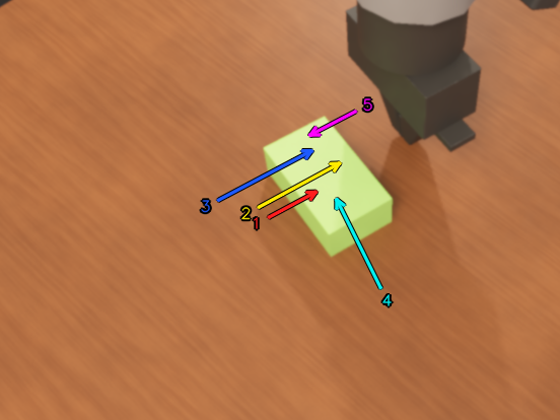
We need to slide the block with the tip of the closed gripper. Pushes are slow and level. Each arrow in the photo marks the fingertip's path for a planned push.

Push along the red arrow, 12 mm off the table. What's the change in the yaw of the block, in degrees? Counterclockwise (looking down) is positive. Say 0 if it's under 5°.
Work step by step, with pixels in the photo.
The push goes from (268, 217) to (315, 192).
In the photo, it goes mostly right.
The center of mass is at (327, 184).
The push's line passes through the center of mass.
Pushing right, through the center of mass, slides it with almost no turn.
Answer: 0
